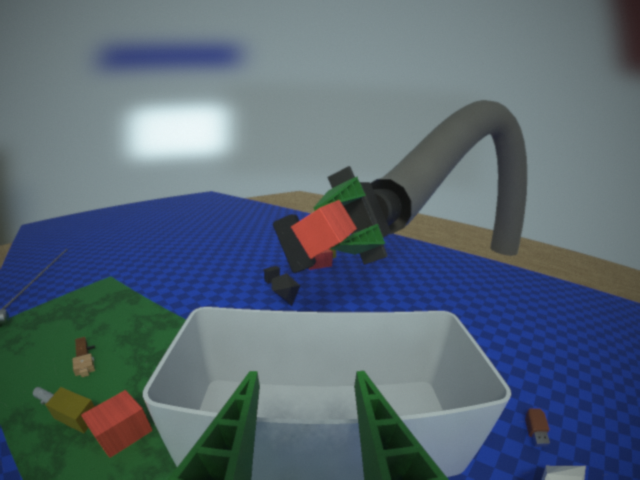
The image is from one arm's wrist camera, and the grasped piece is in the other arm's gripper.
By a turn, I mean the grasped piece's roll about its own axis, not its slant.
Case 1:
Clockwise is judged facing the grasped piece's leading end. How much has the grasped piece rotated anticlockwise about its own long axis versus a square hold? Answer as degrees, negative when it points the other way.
+7.5
